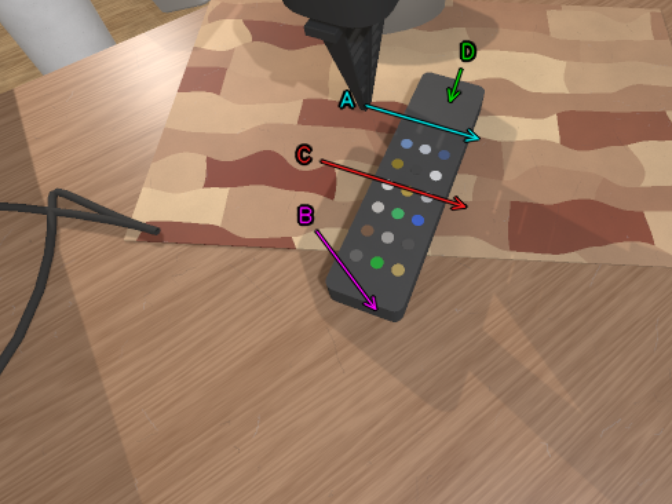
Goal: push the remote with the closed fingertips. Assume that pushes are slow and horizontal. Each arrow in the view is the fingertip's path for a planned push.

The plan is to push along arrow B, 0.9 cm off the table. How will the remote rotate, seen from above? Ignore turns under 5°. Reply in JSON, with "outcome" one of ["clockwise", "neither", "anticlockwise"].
{"outcome": "anticlockwise"}
